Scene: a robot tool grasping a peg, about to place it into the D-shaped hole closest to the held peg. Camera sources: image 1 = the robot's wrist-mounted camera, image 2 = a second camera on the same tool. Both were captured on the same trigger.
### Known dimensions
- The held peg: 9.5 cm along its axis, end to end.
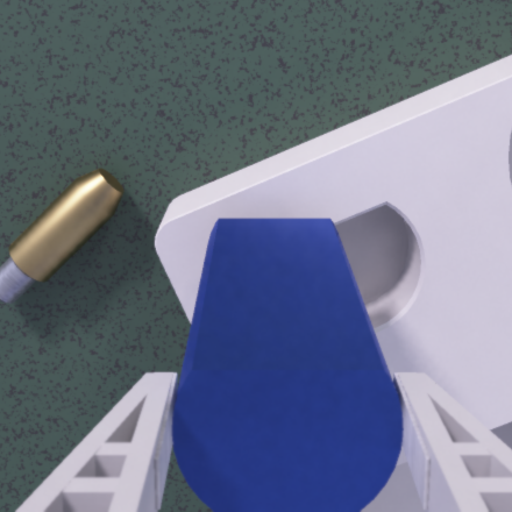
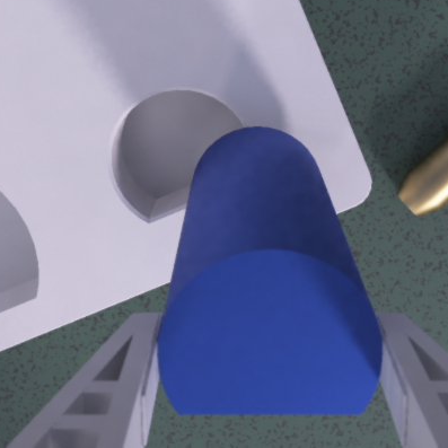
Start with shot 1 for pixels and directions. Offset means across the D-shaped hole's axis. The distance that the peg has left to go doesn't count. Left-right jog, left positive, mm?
-18.9 mm

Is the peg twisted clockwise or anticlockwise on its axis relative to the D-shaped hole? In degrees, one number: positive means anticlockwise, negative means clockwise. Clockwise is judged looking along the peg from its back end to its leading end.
-23

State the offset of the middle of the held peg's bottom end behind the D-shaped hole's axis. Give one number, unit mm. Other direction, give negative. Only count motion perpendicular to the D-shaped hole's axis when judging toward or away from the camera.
-10.5
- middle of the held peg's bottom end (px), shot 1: (274, 255)
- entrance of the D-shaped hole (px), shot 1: (349, 266)
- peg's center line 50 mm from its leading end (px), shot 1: (279, 324)
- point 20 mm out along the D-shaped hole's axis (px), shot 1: (358, 290)
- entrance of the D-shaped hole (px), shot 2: (181, 160)
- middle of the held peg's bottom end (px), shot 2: (257, 190)
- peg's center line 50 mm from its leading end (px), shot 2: (262, 255)
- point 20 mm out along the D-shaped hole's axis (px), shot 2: (176, 179)
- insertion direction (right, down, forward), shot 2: [0.00, -0.22, 0.98]
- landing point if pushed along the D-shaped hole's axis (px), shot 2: (256, 181)
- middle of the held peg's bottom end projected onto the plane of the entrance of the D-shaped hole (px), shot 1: (273, 245)

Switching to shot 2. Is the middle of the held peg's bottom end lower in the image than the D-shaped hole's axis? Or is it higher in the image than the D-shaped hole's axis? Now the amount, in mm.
lower, 6.0 mm

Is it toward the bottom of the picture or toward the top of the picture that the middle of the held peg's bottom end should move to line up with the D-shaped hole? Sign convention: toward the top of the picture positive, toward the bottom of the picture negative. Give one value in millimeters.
6.0
